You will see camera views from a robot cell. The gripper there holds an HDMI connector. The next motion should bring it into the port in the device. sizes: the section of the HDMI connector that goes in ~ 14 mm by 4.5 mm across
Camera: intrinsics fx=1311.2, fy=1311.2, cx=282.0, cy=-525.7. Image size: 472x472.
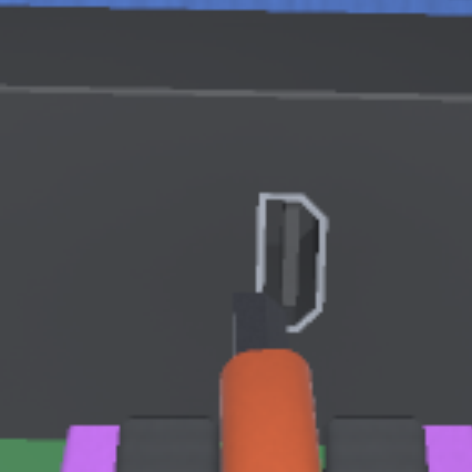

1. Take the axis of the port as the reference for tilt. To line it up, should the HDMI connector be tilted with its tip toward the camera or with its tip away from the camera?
Tilt it 7° with its tip toward the camera.
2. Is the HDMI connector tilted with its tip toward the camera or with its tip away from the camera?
It's tilted 7° with its tip away from the camera.
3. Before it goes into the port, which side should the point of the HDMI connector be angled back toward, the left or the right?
It should be angled back toward the right.
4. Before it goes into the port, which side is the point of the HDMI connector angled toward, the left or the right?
It's angled toward the left.
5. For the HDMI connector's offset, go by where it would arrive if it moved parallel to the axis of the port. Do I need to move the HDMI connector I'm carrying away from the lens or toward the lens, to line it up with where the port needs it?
I need to move it toward the lens.
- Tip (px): (259, 362)
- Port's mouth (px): (290, 264)
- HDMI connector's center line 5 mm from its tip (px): (262, 412)
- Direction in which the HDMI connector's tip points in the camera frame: [-0.07, -0.15, 0.99]
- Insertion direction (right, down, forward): [0.00, -0.27, 0.96]
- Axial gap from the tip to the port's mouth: 8.2 mm
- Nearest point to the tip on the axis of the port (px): (291, 346)
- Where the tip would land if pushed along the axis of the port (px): (260, 279)
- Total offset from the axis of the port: 3.3 mm
